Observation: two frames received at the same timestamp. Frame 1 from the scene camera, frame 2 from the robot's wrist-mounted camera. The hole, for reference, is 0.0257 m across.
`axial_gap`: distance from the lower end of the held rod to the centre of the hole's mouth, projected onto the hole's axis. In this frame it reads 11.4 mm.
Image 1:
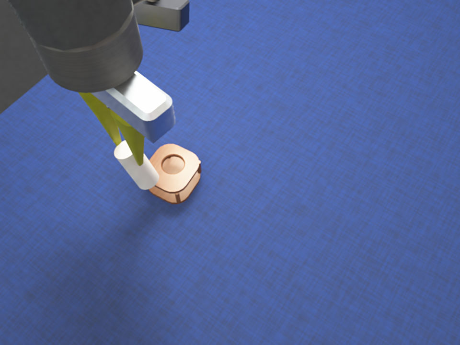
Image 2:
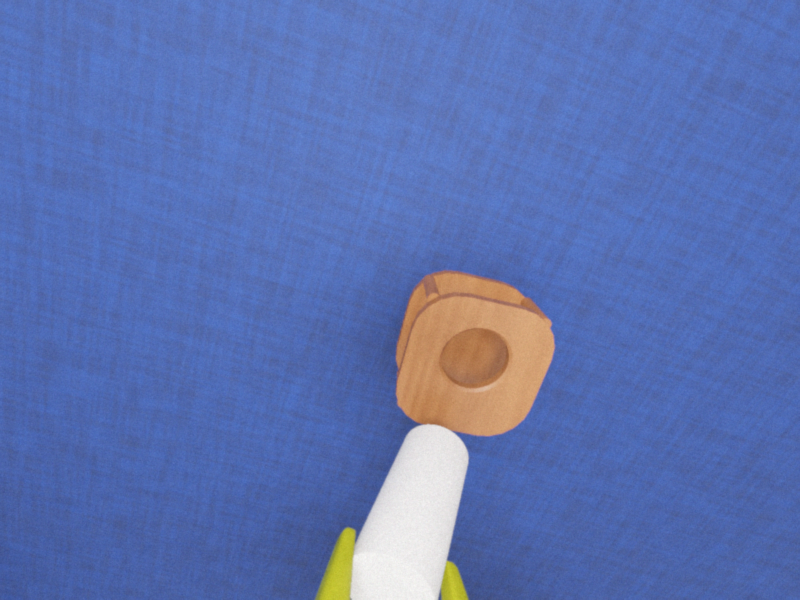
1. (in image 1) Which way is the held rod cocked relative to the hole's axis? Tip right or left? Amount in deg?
14.1 degrees right
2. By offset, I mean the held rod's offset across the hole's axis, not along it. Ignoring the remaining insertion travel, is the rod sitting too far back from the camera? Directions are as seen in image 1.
No.
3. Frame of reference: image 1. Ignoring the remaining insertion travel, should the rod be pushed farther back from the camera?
Yes.
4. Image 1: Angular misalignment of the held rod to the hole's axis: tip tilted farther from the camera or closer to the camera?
closer
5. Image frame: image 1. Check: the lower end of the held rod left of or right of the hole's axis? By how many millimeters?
30.9 mm left
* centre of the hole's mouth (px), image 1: (173, 164)
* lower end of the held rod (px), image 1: (148, 180)
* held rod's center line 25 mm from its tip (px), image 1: (138, 166)
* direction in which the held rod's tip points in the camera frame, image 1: [0.29, 0.59, 0.75]
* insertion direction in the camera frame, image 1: [0.00, 0.50, 0.86]
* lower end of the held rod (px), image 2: (435, 453)
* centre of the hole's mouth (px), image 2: (475, 361)
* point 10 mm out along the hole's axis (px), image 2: (481, 375)
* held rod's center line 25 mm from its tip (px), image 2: (417, 504)
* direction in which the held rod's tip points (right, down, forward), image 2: [0.30, -0.29, 0.91]
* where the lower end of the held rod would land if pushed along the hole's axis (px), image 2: (432, 433)
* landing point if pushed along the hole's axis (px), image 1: (150, 185)
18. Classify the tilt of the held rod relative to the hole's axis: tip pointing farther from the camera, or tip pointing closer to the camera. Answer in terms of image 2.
farther
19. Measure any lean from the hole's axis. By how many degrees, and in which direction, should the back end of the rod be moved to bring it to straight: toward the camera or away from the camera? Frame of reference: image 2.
7.5°, away from the camera
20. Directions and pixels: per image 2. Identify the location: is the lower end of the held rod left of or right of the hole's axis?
left
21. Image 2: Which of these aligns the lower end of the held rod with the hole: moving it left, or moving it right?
right
